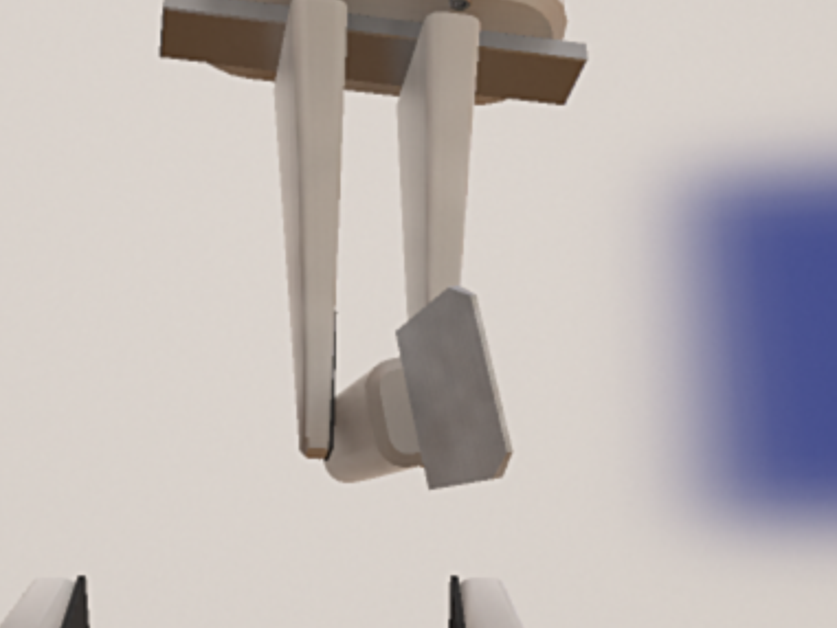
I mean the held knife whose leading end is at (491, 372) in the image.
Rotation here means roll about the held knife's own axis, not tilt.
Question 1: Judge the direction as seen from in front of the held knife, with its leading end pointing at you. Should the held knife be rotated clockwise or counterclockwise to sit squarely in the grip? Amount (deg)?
Clockwise, 15.2°

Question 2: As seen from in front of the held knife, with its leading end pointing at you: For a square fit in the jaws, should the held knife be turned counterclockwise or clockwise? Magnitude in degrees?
Clockwise, 15.2°
